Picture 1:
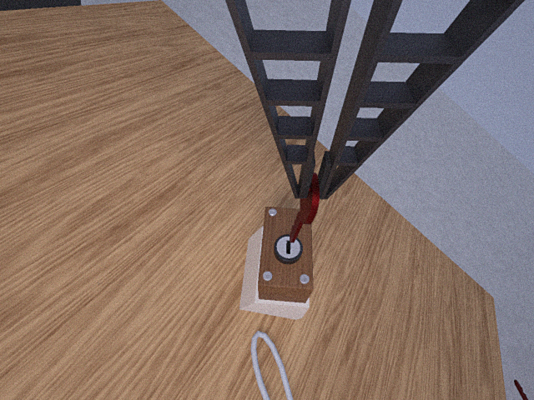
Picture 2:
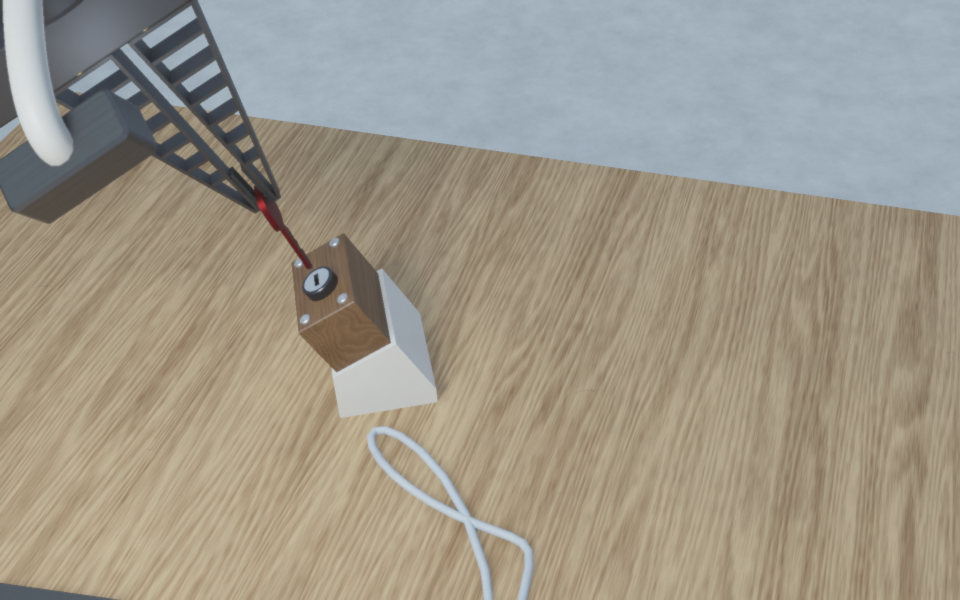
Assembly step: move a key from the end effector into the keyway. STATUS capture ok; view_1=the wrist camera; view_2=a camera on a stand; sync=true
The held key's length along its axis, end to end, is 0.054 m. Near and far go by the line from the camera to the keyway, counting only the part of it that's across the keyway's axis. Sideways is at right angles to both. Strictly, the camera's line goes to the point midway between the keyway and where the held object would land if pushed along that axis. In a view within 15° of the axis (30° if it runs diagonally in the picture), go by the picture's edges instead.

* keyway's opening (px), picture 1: (288, 247)
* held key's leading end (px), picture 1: (291, 238)
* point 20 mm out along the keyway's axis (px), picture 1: (291, 232)
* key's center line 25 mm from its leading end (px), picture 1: (300, 217)
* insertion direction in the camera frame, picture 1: [-0.01, 0.57, 0.82]
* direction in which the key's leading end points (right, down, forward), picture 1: [-0.12, 0.57, 0.81]
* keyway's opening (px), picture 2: (316, 279)
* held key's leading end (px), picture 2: (310, 267)
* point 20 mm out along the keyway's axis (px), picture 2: (293, 254)
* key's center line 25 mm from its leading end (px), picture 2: (286, 232)
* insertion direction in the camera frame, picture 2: [0.48, 0.61, 0.63]
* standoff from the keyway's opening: 6 mm
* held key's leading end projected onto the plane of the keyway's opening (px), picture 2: (317, 275)
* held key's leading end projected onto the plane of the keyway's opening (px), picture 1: (290, 243)

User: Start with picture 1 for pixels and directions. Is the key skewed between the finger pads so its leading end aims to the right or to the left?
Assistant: left

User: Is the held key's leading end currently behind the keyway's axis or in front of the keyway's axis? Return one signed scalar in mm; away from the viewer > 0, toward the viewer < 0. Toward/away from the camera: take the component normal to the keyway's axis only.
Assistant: +3

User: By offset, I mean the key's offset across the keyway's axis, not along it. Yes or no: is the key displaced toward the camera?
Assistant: No

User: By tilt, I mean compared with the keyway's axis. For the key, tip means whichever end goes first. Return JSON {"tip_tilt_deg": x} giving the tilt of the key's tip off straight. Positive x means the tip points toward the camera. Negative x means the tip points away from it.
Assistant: {"tip_tilt_deg": 2}

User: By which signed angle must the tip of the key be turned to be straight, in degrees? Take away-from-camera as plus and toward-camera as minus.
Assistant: +2°
